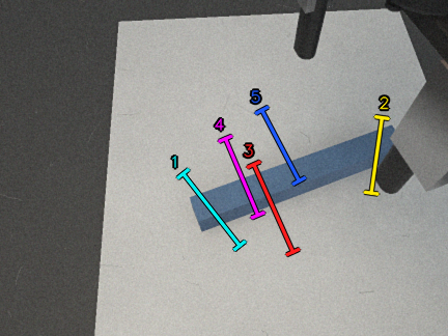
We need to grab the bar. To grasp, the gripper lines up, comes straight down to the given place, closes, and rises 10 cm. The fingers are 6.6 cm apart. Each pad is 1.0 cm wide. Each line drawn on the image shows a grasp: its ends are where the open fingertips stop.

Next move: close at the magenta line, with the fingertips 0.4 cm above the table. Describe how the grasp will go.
It's held firmly, and lifts cleanly.
